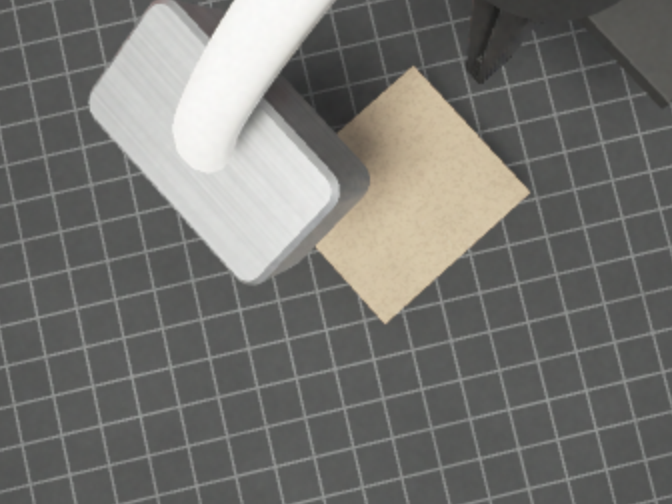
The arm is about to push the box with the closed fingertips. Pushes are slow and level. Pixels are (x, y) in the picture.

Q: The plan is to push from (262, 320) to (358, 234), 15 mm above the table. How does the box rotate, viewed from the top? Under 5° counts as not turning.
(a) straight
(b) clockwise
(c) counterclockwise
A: a
